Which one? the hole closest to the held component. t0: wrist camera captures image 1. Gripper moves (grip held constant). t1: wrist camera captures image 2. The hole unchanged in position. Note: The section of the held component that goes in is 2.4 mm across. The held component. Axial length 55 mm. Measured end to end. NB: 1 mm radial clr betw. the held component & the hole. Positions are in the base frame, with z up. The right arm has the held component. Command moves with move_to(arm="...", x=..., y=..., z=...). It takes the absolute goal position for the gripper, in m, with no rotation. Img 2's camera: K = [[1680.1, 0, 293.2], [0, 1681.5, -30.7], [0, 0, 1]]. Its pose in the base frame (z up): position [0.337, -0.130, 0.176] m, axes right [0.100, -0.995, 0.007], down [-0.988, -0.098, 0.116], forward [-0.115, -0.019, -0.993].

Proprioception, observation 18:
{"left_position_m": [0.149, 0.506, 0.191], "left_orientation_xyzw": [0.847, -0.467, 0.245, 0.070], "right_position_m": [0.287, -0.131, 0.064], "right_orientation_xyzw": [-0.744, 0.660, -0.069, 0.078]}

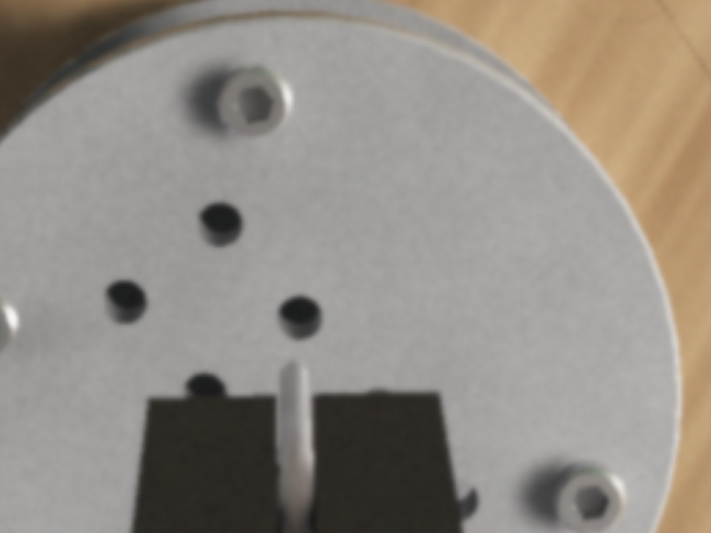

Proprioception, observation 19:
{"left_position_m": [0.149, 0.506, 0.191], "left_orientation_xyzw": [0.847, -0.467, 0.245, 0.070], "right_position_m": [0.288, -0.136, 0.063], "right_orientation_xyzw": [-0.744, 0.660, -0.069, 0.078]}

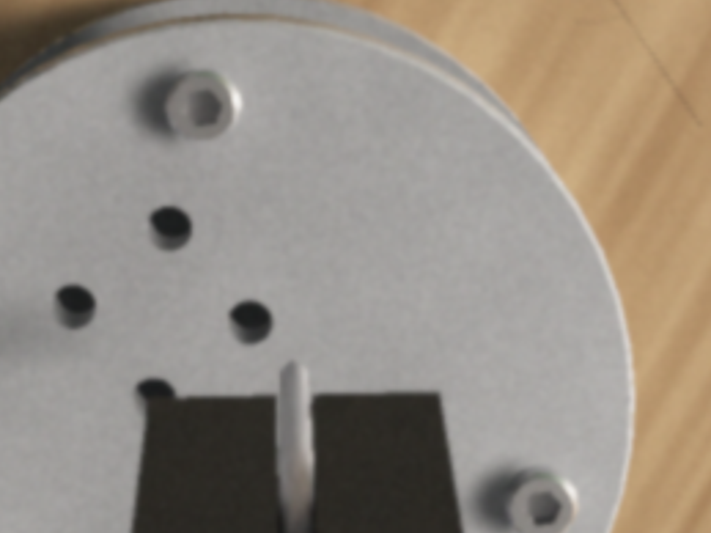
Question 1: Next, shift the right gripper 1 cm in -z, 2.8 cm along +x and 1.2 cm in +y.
move_to(arm="right", x=0.316, y=-0.124, z=0.053)
